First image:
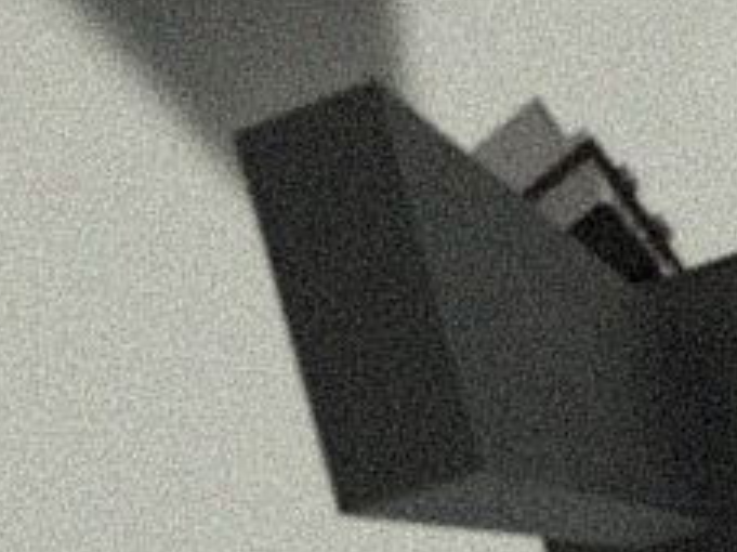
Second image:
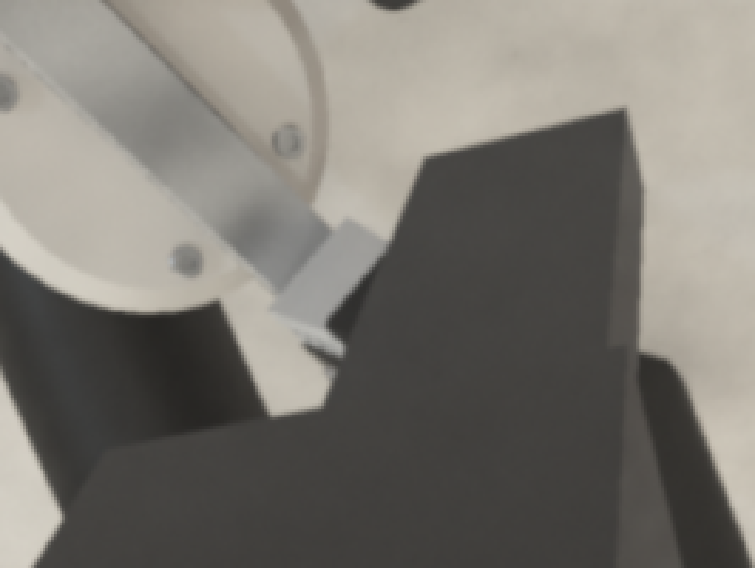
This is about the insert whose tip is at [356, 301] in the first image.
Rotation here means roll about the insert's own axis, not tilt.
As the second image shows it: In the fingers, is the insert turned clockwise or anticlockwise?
Anticlockwise

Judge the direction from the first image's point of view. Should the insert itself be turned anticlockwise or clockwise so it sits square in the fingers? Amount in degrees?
Anticlockwise, 20 deg

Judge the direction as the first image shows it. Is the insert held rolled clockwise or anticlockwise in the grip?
Clockwise
